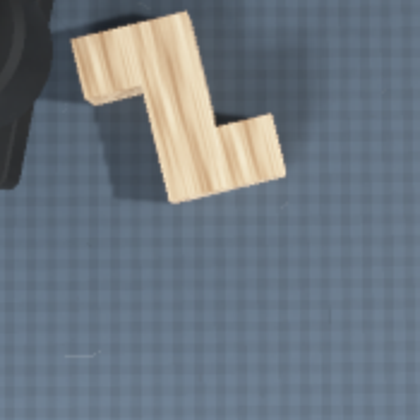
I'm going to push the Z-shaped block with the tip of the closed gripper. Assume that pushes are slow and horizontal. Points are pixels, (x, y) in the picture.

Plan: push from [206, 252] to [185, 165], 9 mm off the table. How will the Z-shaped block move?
It slides along with almost no turn.
